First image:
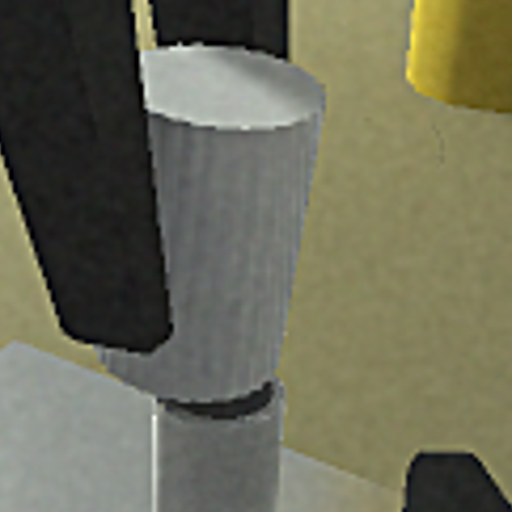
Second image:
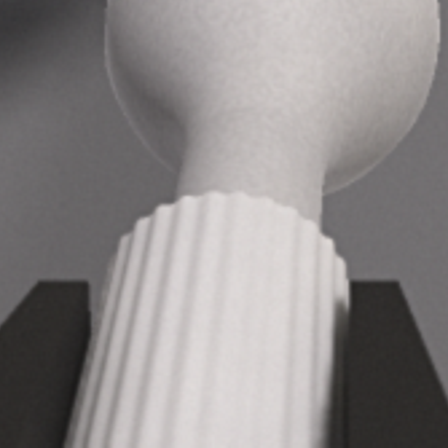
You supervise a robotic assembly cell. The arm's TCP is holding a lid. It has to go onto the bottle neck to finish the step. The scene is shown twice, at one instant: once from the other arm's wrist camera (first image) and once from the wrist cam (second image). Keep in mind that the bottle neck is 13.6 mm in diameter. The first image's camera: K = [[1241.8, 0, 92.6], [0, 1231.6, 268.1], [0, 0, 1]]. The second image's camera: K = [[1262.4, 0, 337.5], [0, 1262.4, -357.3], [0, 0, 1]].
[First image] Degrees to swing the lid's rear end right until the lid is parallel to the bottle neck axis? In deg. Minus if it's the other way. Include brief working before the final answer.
Leading end at [185, 346]
20 mm back along its center line: [208, 176]
If it were straight, that would be at [190, 171]
The difference has a component of 18.1 px right
At about 10.49 px/mm, that's 18.1 / 10.49 = 1.7 mm
Its rear end leans asin(1.7 / 20) = 5° that way, so its leading end points left
So: -5
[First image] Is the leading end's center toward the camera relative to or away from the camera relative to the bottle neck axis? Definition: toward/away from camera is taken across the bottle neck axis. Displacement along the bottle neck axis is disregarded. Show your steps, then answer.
The first image: leading end at [185, 346], bottle neck at [219, 387]
The second image: leading end at [227, 294], bottle neck at [233, 308]
Let g be the gap along the axis, d the offset away from the first image's camera, and s the offset to the right in the first image
s ≈ -3.6 mm
In the first image it looks 4.2 mm out along the axis: 0.83 g + 0.56 d + 0.01 s = 4.2
In the second image it looks -0.9 mm out along the axis: 0.63 g - 0.49 d + 0.61 s = -0.9
Solving: g = 3.7 mm, d = 2.1 mm
So: Away
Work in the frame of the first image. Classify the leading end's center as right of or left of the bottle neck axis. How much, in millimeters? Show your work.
Leading end at [185, 346], bottle neck at [219, 387]
Gap along the axis ≈ 3.7 mm
Pushed straight on, it lands at [185, 375]
Its miss has a component of 34.7 px left
Scale that way ≈ 9.63 px/mm
Offset = 34.7 / 9.63 = 3.6 mm
So: 3.6 mm left
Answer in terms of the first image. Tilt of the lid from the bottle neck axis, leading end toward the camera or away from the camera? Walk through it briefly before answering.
If it were straight, the lid would be seen about 58° from end-on
It's seen about 55° from end-on
Its rear end leans 58 - 55 = 3° toward the camera, so its leading end points away from the camera
So: Away
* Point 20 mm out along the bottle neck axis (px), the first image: [226, 215]
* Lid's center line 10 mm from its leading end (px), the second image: [215, 403]
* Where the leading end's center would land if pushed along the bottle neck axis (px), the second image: [232, 263]
